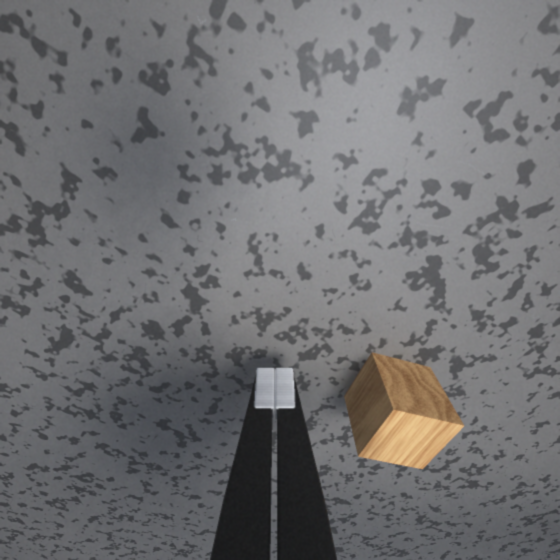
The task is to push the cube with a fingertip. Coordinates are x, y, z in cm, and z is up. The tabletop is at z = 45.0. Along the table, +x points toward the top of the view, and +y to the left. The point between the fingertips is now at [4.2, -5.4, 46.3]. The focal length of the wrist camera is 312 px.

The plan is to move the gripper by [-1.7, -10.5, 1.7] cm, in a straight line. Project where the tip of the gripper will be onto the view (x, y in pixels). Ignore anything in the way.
[516, 429]

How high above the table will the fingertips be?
3.0 cm

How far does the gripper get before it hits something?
About 3.6 cm

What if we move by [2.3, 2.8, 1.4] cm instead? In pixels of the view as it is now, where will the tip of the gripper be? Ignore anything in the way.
[200, 357]

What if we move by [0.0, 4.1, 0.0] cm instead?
[184, 373]

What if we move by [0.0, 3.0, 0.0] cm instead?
[209, 373]
